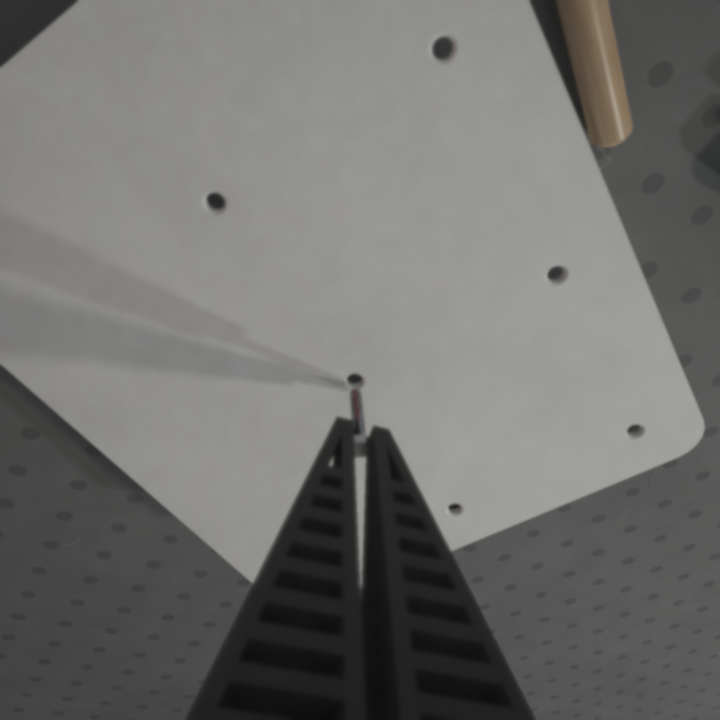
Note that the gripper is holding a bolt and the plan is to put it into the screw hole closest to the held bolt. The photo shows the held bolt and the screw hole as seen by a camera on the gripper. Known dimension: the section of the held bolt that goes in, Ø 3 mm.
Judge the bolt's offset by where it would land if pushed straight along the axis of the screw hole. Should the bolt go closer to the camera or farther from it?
Closer
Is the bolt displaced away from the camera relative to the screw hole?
Yes
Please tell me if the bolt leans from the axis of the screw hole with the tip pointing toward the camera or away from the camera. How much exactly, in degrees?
Toward, 0.6°
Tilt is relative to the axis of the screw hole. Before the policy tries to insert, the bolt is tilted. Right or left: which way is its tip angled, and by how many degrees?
Left, 2.4 degrees
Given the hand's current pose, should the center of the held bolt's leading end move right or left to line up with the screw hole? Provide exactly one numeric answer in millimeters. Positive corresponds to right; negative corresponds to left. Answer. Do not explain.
-0.3
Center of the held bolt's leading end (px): (355, 392)
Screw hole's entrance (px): (354, 381)
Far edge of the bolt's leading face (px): (355, 397)
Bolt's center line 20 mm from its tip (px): (360, 446)
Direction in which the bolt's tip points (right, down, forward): [-0.06, -0.55, 0.83]
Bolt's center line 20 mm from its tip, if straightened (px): (356, 446)
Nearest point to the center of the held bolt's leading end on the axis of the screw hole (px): (354, 385)
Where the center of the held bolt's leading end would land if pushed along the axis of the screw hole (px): (355, 388)
